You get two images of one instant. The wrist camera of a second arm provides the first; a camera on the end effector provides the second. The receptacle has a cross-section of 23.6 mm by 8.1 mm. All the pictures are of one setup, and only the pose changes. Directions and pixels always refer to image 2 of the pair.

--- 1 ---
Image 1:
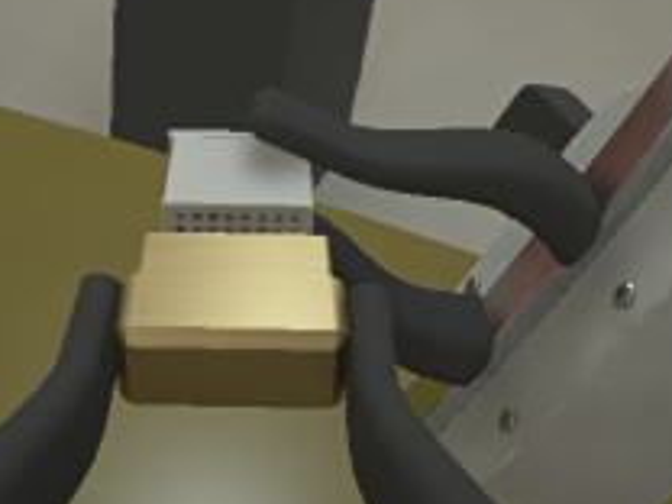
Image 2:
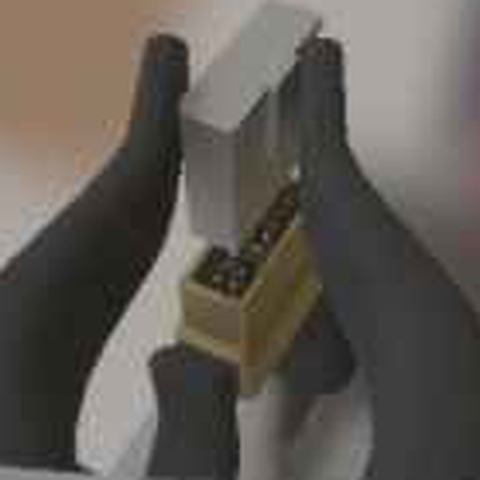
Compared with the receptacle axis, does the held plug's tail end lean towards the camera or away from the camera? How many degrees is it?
0 deg
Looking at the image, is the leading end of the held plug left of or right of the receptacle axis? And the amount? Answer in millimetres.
0.0 mm
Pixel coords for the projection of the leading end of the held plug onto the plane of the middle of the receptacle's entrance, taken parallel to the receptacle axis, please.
[254, 232]
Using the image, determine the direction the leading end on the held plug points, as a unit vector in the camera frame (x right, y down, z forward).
[-0.02, 0.77, 0.64]
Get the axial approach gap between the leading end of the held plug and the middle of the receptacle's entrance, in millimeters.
9.6 mm

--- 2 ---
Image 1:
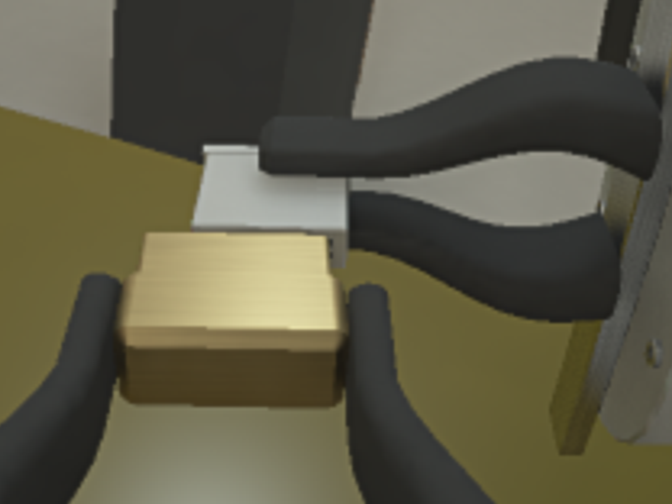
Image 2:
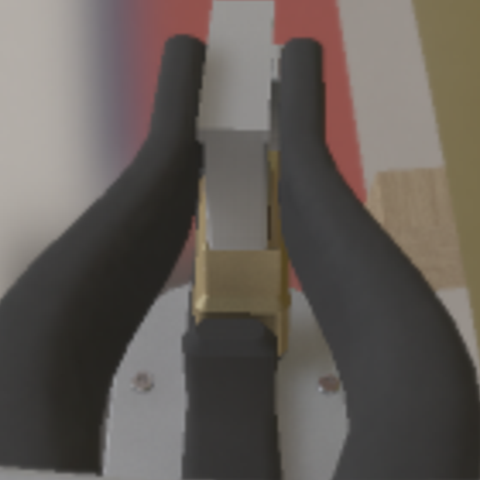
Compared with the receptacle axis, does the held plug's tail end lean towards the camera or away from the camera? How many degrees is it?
towards, 4 deg
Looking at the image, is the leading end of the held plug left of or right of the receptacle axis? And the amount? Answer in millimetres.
left, 0.3 mm
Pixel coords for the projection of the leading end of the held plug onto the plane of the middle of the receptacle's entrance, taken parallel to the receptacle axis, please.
[241, 204]
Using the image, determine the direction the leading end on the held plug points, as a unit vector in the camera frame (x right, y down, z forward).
[-0.02, 0.77, 0.64]
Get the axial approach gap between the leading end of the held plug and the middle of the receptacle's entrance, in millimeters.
3.5 mm

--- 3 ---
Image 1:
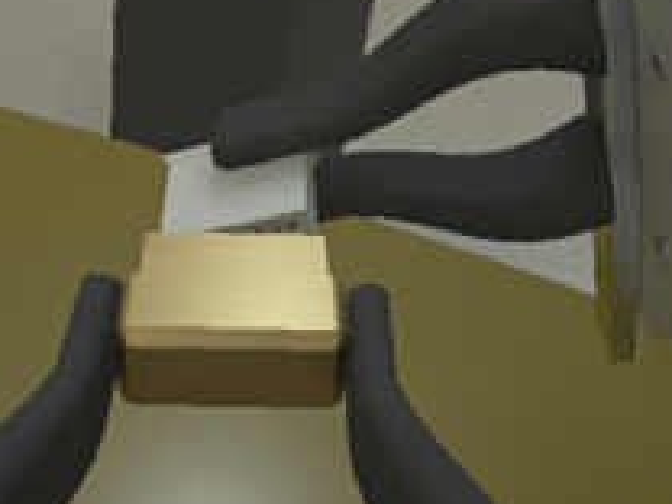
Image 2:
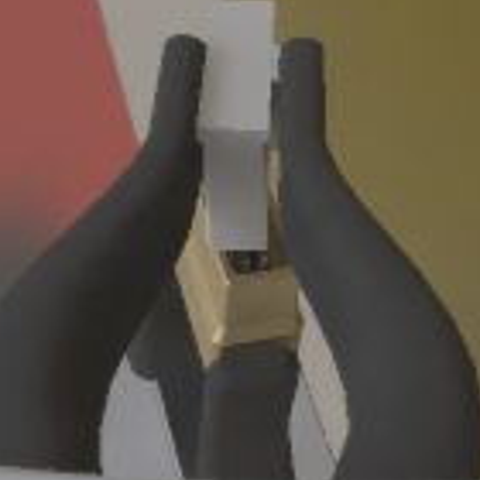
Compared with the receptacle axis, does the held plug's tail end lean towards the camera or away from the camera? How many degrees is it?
towards, 2 deg
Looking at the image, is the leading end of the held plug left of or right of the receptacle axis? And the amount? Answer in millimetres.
0.0 mm
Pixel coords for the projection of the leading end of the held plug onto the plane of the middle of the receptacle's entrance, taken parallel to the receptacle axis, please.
[239, 208]
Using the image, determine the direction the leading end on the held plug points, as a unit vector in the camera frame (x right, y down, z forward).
[-0.02, 0.77, 0.64]
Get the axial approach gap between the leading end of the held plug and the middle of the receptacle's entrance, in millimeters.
4.3 mm

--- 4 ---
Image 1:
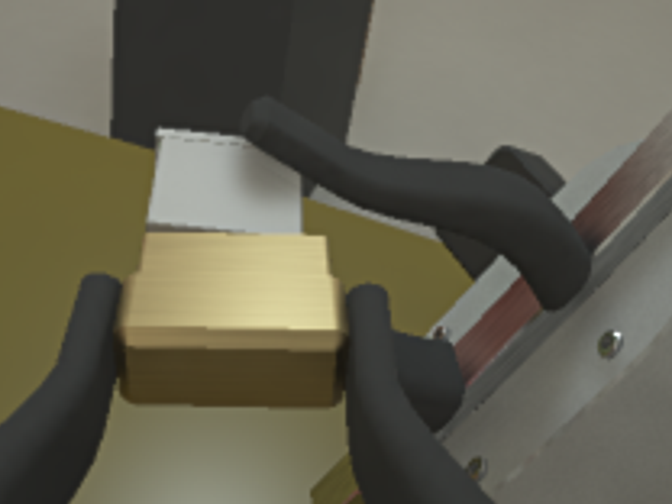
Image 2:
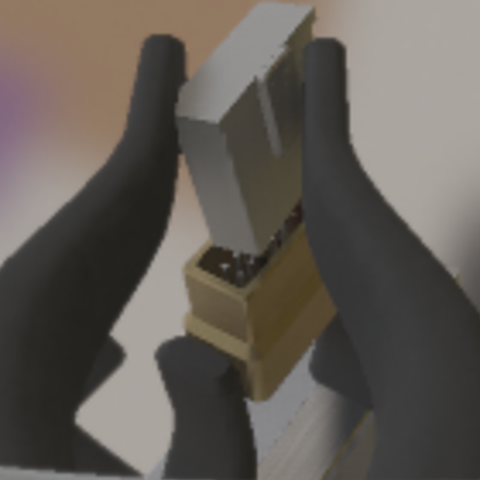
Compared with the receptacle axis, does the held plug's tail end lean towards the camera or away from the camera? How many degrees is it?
away, 4 deg
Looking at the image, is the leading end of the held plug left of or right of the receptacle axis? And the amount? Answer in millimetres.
right, 1.5 mm
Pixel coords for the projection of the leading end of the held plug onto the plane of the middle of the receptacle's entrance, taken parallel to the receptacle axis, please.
[278, 211]
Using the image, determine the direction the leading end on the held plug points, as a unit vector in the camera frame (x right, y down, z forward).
[0.18, 0.82, 0.55]
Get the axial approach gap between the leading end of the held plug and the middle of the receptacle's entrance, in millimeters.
3.5 mm

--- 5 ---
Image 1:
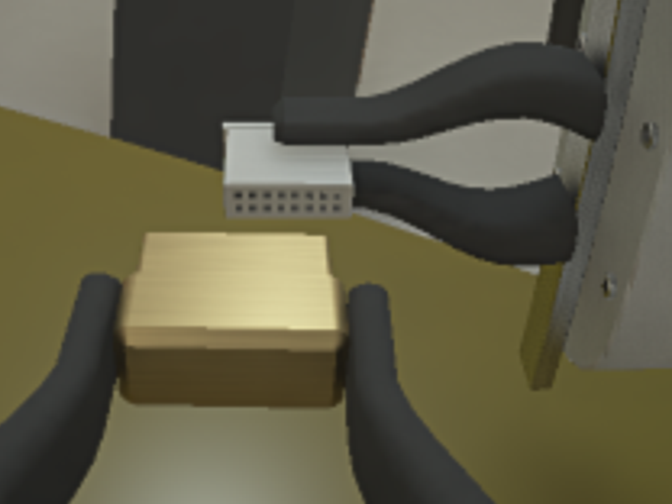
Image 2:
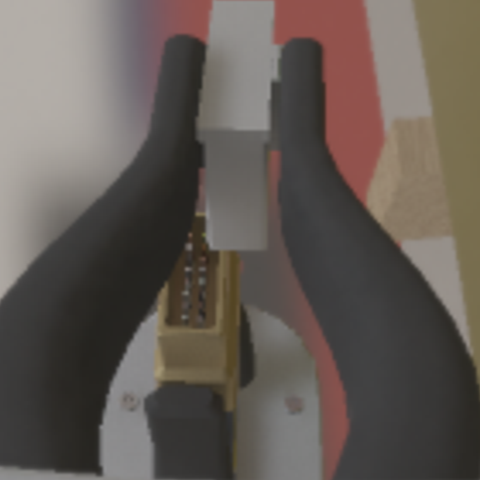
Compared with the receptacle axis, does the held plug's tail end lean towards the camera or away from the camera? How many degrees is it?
0 deg
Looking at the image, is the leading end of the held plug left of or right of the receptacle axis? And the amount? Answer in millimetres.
right, 7.9 mm
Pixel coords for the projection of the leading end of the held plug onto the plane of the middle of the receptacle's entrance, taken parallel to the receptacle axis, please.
[245, 311]
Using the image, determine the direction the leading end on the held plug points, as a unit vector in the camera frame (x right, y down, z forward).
[-0.02, 0.77, 0.64]
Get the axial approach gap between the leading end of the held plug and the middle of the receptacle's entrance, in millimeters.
29.7 mm
